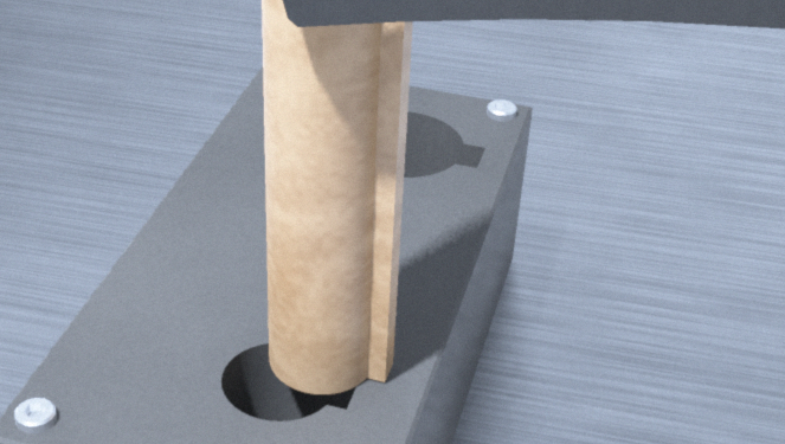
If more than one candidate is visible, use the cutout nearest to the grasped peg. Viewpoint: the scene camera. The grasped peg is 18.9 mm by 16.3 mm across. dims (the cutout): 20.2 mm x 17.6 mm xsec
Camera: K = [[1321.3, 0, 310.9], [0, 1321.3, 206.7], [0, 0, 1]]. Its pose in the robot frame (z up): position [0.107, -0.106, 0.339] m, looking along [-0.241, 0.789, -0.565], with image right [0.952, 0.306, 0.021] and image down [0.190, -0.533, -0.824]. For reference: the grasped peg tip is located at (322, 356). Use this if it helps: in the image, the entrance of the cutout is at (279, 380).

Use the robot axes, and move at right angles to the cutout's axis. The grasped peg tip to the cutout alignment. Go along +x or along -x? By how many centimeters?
-x, 0.46 cm
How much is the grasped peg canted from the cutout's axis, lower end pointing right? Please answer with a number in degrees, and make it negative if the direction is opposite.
+1
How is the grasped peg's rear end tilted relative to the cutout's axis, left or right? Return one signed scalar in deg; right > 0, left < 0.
-1
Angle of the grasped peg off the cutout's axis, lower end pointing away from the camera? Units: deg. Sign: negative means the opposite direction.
+3
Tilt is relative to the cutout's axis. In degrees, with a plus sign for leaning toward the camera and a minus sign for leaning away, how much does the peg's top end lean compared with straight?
+3°
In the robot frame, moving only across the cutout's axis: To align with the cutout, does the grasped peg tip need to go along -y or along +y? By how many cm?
-y, 0.67 cm
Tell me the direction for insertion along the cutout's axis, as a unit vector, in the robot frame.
[0.00, 0.00, -1.00]
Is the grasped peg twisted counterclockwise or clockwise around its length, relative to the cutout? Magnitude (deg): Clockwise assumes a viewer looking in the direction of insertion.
clockwise, 1 degree
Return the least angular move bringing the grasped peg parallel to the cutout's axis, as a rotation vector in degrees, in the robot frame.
[-3, 0, 0]
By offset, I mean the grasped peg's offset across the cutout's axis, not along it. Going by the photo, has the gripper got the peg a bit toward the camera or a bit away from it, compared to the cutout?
A bit away from the camera, 5.1 mm.
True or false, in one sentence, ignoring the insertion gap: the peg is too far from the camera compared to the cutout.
True, it is too far from the camera.
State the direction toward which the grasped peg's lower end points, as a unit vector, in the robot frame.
[0.00, 0.05, -1.00]
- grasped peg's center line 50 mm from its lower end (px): (325, 78)
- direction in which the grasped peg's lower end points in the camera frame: [0.00, 0.79, 0.61]
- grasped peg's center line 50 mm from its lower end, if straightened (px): (331, 68)
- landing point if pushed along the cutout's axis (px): (321, 359)
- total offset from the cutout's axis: 0.82 cm
